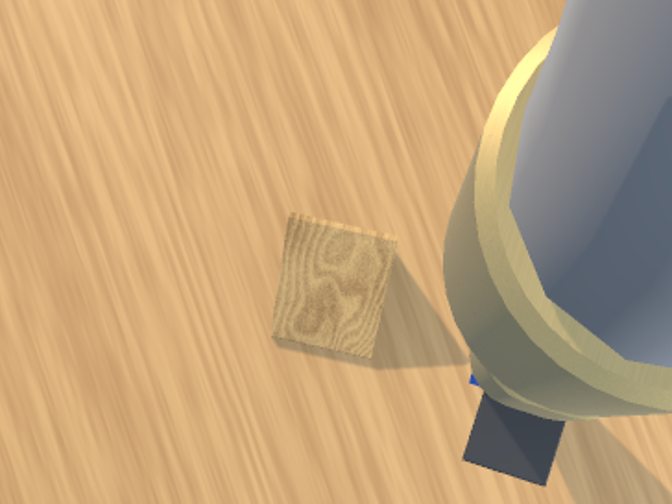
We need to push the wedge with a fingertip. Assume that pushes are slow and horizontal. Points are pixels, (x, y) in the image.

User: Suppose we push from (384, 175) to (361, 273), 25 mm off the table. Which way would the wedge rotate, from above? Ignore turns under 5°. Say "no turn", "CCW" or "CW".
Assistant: CW
